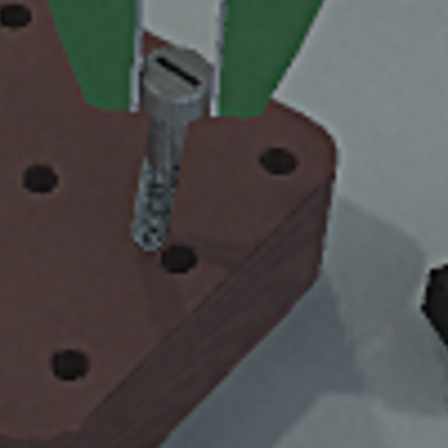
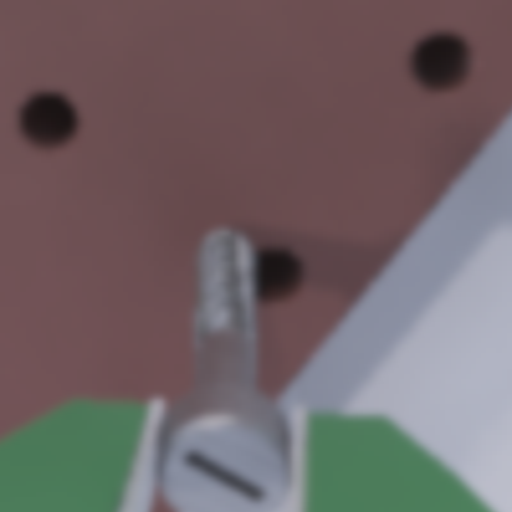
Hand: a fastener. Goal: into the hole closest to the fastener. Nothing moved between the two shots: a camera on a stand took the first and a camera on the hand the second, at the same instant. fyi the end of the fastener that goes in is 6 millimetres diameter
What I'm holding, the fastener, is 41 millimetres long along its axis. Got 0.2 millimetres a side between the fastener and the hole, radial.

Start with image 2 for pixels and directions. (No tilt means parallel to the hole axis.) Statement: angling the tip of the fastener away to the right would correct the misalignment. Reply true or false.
true

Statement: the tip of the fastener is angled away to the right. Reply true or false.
false

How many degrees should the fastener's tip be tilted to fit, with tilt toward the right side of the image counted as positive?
4°

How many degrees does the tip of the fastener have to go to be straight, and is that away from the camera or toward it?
5°, away from the camera

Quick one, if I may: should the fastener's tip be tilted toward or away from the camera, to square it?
Away

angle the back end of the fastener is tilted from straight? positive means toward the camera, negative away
-5°

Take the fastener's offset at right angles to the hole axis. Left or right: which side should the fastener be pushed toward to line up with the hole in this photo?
right

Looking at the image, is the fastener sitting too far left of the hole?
Yes

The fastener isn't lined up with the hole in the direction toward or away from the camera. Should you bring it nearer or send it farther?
Farther
